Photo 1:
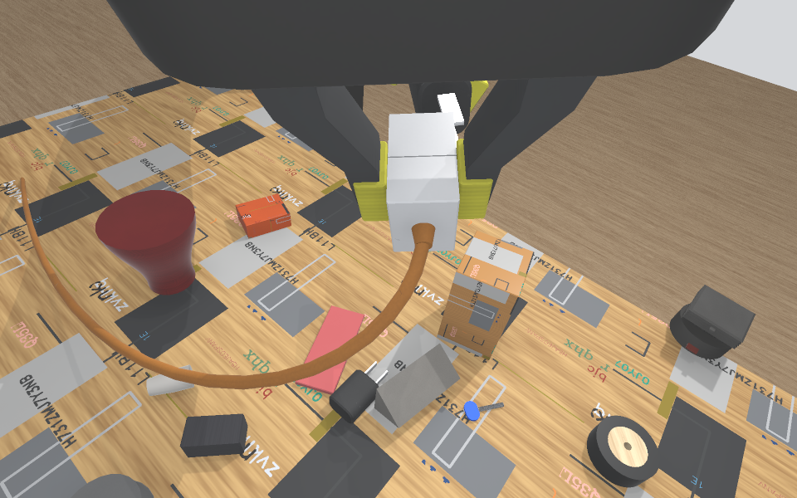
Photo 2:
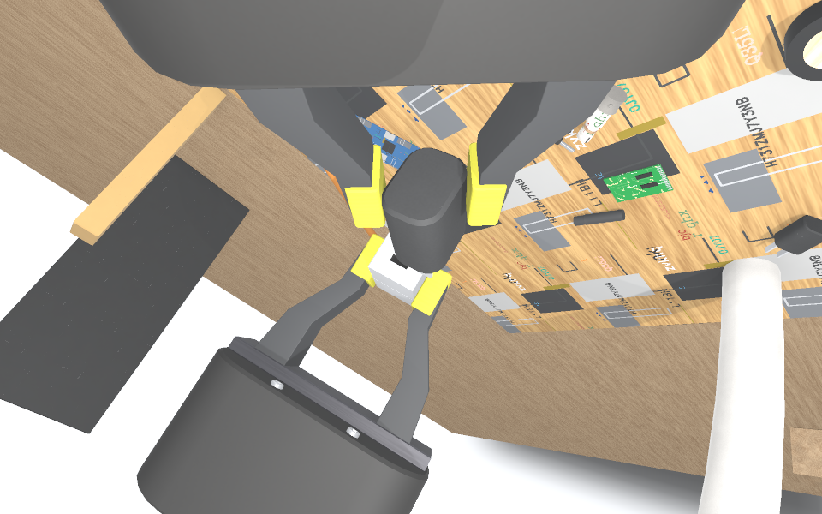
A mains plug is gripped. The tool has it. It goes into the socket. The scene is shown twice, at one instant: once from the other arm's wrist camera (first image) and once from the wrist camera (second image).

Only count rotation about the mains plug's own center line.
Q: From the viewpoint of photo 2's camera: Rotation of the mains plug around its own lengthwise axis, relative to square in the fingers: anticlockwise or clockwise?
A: Clockwise
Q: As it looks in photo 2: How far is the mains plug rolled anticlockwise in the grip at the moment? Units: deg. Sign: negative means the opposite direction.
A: -30
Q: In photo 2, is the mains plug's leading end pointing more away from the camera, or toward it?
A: Away
